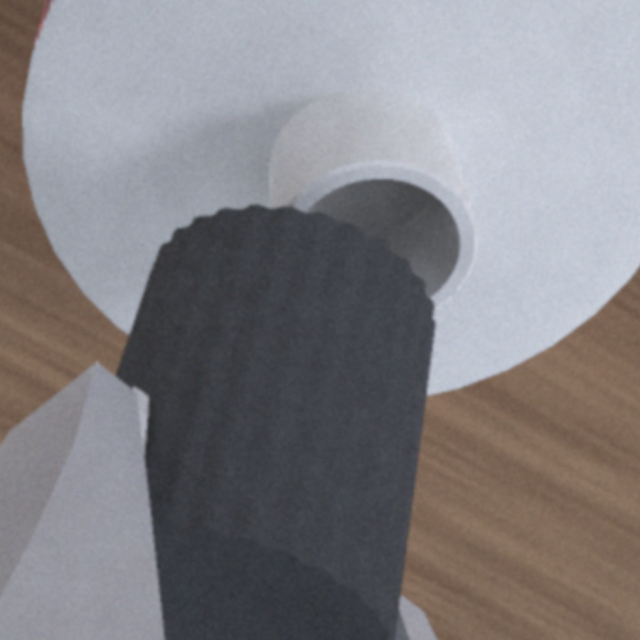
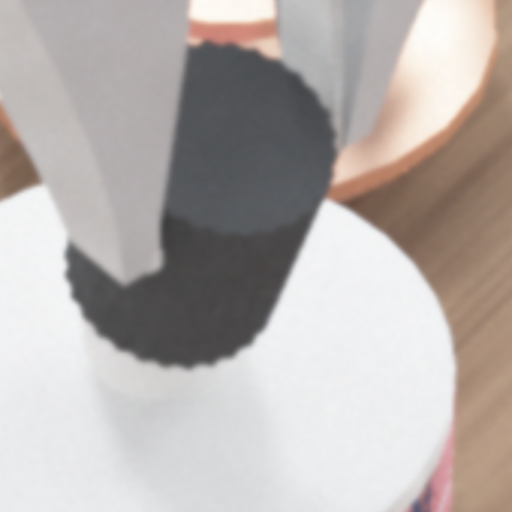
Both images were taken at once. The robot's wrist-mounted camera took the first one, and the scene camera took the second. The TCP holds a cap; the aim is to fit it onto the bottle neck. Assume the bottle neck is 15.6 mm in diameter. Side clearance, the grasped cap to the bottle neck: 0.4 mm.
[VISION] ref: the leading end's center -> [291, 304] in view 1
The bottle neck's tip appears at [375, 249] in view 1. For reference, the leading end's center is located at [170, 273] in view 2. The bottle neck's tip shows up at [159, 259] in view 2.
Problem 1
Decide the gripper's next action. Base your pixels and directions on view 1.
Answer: Tilt the cap's rear end 14° to the right and 12° nearer to the camera, pivoting on its leading end. Move the cap 7 mm to the right and 1 mm nearer to the camera. Then slide it straight on.
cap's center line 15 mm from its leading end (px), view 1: [249, 483]
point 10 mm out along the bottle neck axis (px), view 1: [390, 334]
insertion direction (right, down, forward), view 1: [0.00, -0.49, 0.87]
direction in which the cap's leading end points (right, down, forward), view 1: [0.22, -0.67, 0.71]
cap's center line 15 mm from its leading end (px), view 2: [204, 190]
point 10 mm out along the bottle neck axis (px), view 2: [157, 184]
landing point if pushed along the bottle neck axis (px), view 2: [171, 308]
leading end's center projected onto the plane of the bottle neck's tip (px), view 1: [288, 266]

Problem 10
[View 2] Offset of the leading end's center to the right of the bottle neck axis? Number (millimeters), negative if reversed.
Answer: 1
